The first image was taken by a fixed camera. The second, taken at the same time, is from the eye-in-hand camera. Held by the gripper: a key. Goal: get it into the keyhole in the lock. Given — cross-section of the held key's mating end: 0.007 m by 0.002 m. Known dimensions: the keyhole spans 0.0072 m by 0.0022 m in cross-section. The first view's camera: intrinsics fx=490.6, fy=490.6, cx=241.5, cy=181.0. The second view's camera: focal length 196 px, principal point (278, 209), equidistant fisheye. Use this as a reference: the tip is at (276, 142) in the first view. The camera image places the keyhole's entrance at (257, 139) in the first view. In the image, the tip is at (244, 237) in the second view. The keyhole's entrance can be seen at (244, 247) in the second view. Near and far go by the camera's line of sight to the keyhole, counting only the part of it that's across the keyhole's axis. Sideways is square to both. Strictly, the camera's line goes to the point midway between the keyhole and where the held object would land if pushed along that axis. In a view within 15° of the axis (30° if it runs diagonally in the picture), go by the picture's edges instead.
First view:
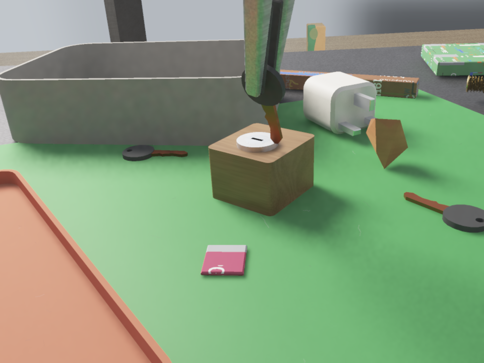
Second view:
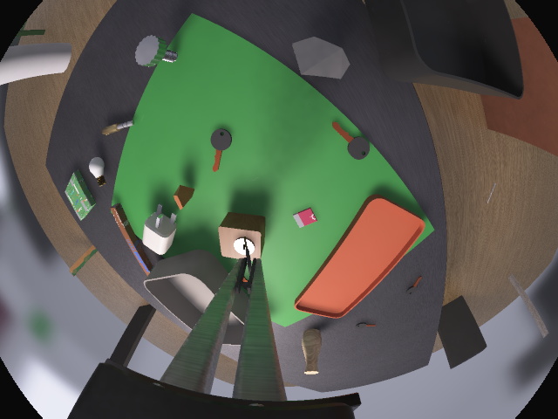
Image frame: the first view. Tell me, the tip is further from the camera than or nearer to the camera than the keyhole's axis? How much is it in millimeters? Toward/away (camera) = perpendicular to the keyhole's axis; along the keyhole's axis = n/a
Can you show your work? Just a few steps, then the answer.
The first view: tip at (276, 142), keyhole at (257, 139)
The second view: tip at (244, 237), keyhole at (244, 247)
Let g be the gap along the axis, d the offset away from the first view's camera, and s the offset to the right in the first view
s ≈ 10.1 mm
In the first view it looks -2.0 mm out along the axis: 0.93 g + 0.36 d - 0.01 s = -2.0
In the second view it looks -2.6 mm across the axis (right is positive): -0.61 d - 0.79 s = -2.6
Solving: g = 1.4 mm, d = -8.8 mm
Answer: 8.8 mm nearer
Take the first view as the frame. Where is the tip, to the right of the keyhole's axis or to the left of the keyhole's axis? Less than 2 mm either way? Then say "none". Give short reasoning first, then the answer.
Tip at (276, 142), keyhole at (257, 139)
Gap along the axis ≈ 1.4 mm
Pushed straight in, it lands at (277, 145)
Its miss has a component of 19.7 px to the right
Scale that way ≈ 1.95 px/mm
Offset = 19.7 / 1.95 = 10.1 mm
Answer: right
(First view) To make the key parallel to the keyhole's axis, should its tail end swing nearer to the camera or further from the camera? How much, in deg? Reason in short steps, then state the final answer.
If it were straight, the key would be seen about 68° from end-on
It's seen about 52° from end-on
Its tail end leans 68 - 52 = 16° nearer to the camera, so its tip points further from the camera
Answer: 16 deg further
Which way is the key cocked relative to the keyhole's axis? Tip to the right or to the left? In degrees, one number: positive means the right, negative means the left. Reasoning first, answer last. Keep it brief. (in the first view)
Tip at (276, 142)
20 mm back along its center line: (269, 110)
If it were straight, that would be at (276, 104)
The difference has a component of 7.2 px to the left
At about 2.08 px/mm, that's 7.2 / 2.08 = 3.5 mm
Its tail end leans asin(3.5 / 20) = 10° that way, so its tip points to the right
Answer: 10
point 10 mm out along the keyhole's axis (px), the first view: (256, 121)
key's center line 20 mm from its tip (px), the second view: (246, 250)
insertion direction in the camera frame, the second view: [0.10, -0.48, 0.87]
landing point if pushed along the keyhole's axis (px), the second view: (245, 236)
